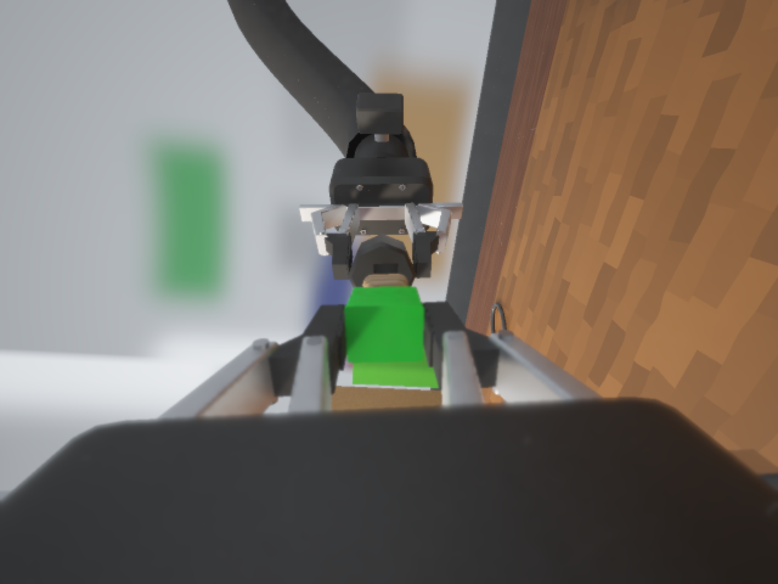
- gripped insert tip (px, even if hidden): [386, 286]
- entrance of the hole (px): [386, 275]
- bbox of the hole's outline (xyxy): [373, 263, 398, 287]
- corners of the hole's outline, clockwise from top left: [373, 263], [398, 263], [398, 287], [374, 287]
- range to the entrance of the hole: 21.0 cm
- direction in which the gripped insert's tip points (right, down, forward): [-0.03, -0.24, 0.97]
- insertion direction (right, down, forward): [-0.04, -0.28, 0.96]
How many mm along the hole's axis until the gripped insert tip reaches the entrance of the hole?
Hard to tell from nearly end-on: roughly 13 to 35 mm. A side view would help.
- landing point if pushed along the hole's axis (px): [386, 275]
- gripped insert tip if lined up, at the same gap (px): [386, 286]
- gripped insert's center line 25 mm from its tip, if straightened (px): [386, 301]
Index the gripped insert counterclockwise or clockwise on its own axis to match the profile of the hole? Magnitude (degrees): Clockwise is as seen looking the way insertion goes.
0.3 deg counterclockwise
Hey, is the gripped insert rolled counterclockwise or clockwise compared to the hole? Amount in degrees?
0.3 deg clockwise
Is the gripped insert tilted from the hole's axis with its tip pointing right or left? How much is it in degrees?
0.5 deg right
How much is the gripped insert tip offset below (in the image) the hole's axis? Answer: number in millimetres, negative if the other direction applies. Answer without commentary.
0
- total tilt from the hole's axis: 2.2 deg
